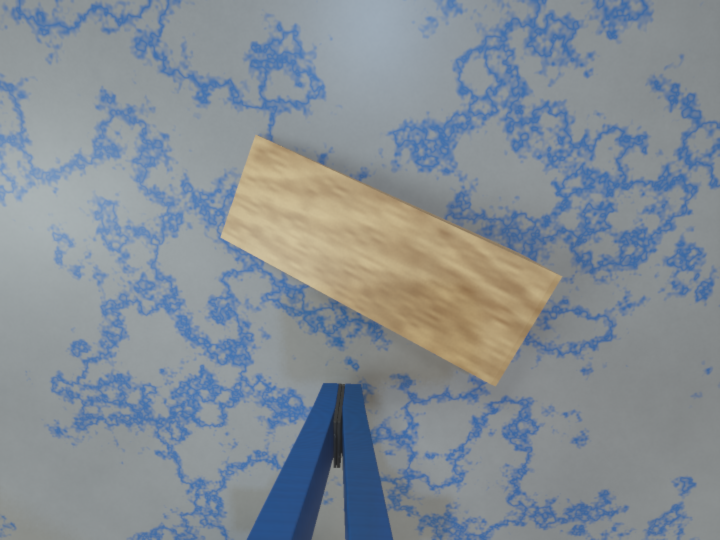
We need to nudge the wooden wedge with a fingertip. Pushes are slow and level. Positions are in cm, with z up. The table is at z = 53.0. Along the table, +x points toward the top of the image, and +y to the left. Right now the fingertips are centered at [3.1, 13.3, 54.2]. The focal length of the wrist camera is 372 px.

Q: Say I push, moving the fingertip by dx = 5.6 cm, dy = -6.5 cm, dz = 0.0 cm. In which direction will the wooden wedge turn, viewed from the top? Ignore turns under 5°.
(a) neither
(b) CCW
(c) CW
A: b

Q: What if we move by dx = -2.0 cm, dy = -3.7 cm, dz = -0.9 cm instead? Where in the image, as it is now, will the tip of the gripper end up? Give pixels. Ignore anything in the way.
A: [422, 432]
